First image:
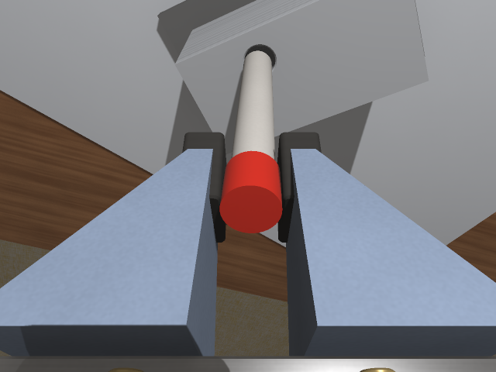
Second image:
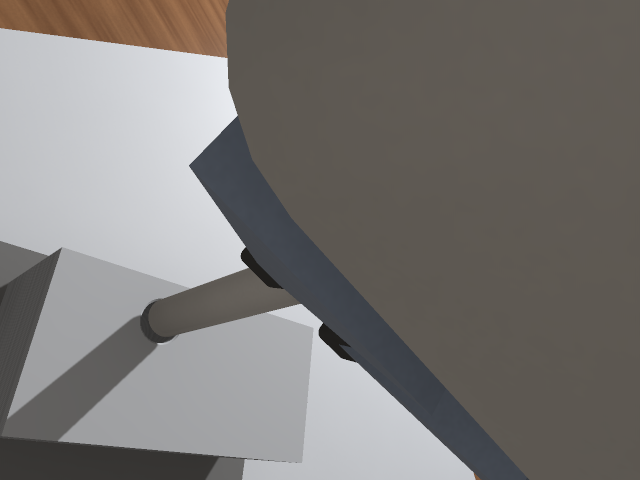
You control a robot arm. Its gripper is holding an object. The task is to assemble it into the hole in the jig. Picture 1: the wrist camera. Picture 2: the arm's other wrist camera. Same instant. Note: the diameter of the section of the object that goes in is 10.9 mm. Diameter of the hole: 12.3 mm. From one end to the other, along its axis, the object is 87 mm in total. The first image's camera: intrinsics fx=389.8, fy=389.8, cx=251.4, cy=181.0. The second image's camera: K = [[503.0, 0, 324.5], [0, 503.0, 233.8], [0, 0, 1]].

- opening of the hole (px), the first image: [259, 61]
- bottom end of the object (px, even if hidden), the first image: [257, 64]
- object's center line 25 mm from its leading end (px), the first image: [256, 90]
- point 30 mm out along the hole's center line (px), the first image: [259, 92]
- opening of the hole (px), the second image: [161, 321]
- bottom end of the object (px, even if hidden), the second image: [164, 318]
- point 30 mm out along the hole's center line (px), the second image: [220, 304]
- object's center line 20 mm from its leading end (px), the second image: [202, 306]
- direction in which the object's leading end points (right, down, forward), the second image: [-0.70, 0.26, 0.67]
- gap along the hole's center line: 3.0 mm
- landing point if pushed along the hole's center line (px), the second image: [159, 319]
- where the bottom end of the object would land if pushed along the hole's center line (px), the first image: [257, 61]
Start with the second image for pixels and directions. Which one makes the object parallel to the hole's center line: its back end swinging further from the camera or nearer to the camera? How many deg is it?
0 degrees
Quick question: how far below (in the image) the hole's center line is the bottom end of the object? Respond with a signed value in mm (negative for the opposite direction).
-0.7
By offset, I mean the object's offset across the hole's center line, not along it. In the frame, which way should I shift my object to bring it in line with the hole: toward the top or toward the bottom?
bottom
